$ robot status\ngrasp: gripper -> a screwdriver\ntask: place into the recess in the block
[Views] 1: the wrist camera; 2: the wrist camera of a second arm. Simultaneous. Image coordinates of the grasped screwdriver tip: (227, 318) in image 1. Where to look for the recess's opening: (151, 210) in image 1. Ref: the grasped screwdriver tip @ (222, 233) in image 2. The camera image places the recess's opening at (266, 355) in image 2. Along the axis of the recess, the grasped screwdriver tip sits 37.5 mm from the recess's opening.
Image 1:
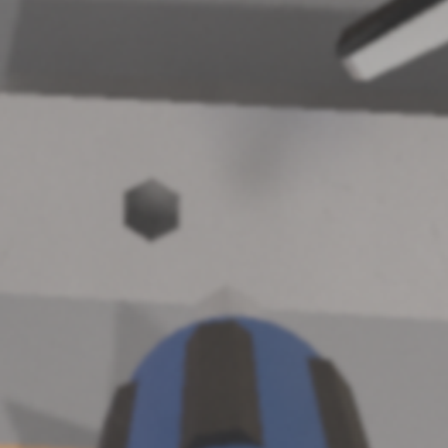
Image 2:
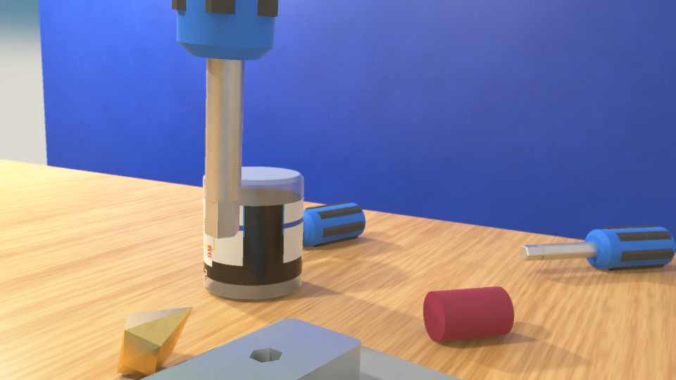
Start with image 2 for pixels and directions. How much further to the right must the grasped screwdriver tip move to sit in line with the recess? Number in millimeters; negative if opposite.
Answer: 11.9
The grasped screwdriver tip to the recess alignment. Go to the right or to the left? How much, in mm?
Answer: right, 11.9 mm
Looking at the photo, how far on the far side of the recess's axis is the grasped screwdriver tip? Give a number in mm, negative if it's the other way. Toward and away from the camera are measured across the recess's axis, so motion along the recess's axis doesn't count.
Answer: -7.4
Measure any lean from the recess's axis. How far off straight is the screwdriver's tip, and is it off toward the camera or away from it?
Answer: 7°, away from the camera
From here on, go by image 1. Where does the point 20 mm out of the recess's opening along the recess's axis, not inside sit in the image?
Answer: (136, 248)
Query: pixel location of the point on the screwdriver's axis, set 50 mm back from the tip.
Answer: (233, 438)
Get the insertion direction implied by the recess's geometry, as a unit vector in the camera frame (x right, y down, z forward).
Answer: [0.07, -0.10, 0.99]
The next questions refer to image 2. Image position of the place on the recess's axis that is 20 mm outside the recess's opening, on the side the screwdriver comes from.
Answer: (266, 287)
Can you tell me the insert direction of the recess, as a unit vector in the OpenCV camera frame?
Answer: [-0.03, 0.98, 0.17]
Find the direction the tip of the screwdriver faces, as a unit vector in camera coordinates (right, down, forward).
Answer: [-0.07, 0.96, 0.28]
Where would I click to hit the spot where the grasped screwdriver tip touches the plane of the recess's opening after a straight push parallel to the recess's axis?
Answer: (222, 368)
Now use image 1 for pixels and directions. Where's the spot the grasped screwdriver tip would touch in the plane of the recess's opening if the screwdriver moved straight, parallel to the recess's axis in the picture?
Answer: (242, 235)
